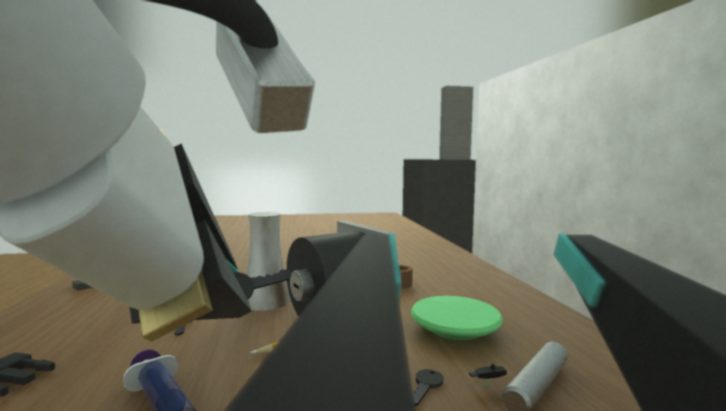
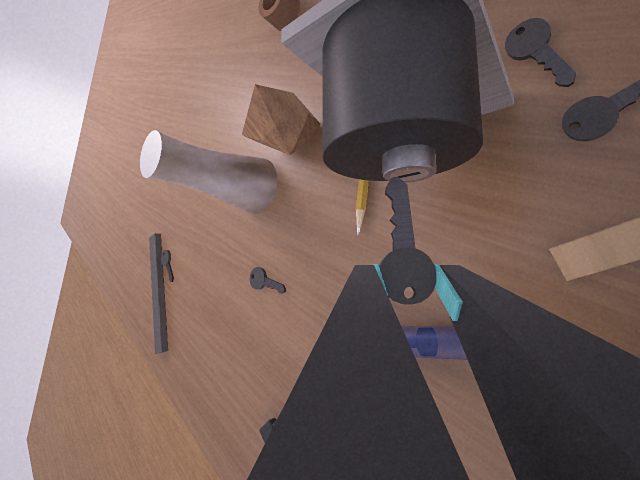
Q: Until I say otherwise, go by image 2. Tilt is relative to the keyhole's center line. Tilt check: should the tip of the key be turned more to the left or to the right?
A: right
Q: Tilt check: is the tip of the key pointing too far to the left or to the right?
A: left
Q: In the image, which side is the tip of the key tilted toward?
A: Left
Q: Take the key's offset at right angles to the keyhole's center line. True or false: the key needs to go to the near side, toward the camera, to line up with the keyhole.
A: False
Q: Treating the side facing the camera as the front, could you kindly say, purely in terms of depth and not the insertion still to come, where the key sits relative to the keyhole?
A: In front of it
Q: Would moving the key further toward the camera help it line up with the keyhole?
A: No
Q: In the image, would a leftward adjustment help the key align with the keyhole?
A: No
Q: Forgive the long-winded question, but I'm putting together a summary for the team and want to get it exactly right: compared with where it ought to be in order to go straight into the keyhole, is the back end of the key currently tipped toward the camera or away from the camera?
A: Away
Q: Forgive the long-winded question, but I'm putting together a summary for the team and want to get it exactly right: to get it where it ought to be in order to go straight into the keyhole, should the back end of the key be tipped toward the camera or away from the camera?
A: Toward
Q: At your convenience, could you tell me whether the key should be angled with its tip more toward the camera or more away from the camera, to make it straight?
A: Away
